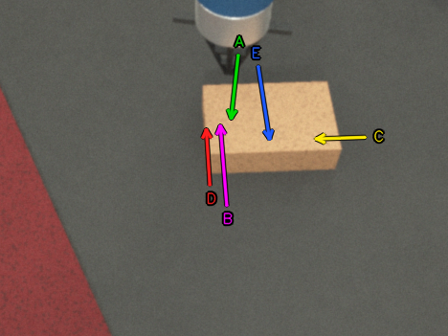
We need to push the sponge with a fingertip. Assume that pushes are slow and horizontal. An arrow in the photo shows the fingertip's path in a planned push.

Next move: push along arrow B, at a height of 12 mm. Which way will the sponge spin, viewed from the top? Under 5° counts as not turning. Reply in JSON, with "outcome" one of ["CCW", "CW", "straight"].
{"outcome": "CW"}
